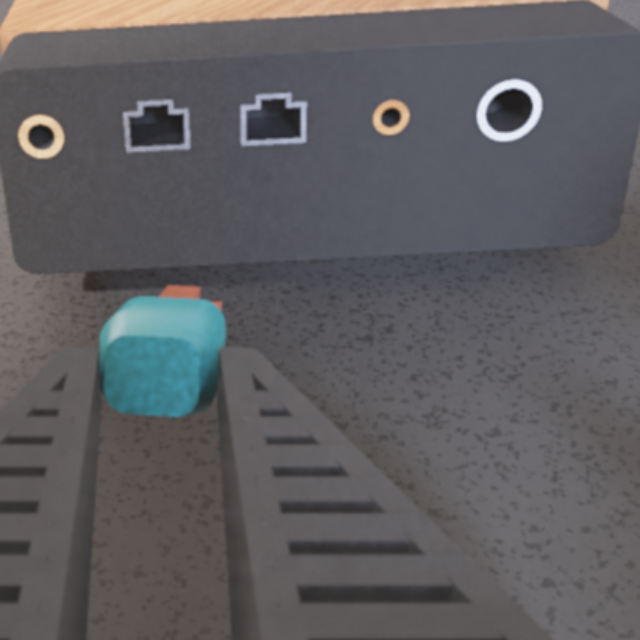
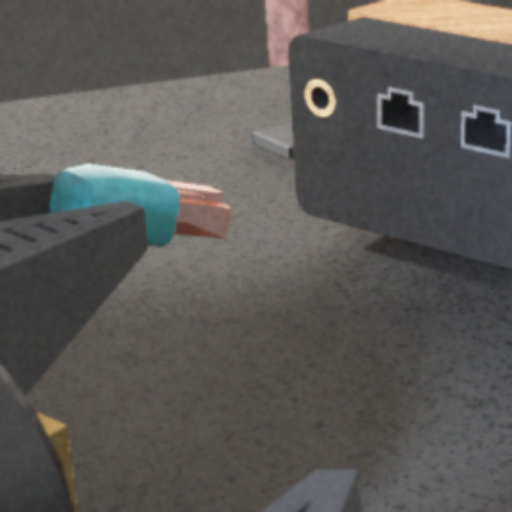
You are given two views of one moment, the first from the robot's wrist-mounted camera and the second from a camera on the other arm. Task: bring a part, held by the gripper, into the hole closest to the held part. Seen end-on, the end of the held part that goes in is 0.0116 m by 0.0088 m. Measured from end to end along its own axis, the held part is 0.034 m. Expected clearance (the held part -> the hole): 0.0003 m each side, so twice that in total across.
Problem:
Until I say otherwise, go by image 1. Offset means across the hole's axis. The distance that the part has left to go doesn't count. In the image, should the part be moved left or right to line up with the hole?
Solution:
Left

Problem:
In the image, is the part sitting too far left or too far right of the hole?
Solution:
Right

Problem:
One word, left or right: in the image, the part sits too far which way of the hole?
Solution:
right

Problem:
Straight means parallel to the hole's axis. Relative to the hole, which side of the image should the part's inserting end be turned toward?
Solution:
Left

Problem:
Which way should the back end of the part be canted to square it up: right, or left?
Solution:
It should be canted right.

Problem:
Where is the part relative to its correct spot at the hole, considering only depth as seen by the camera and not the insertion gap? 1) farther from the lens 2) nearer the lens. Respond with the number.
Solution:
1

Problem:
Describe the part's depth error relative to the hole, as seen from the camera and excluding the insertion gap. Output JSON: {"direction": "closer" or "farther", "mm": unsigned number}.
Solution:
{"direction": "farther", "mm": 2.4}

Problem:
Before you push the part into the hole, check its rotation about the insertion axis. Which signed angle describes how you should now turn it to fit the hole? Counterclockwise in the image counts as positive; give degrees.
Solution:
+3°

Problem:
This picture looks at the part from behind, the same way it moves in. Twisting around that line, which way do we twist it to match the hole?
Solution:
Counterclockwise.

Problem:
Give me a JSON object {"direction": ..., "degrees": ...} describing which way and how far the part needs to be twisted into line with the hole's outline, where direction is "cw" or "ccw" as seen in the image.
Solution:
{"direction": "ccw", "degrees": 3}

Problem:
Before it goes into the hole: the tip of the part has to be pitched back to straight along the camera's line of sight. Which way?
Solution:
Toward the lens

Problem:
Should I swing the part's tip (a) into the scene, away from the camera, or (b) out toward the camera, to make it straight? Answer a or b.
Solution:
b
